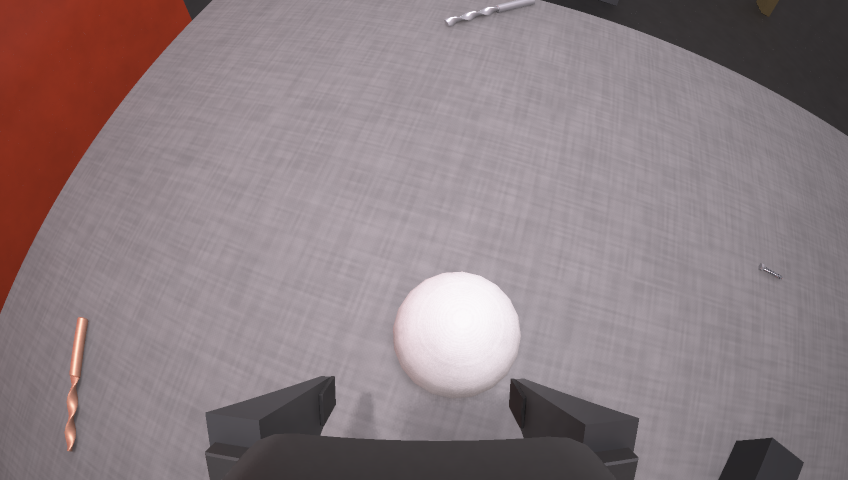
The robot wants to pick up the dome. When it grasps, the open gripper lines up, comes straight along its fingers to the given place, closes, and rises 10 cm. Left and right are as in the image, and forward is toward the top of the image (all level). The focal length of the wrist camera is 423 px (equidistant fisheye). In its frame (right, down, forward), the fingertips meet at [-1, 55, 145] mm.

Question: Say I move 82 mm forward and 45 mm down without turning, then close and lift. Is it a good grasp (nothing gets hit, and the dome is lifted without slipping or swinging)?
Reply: No
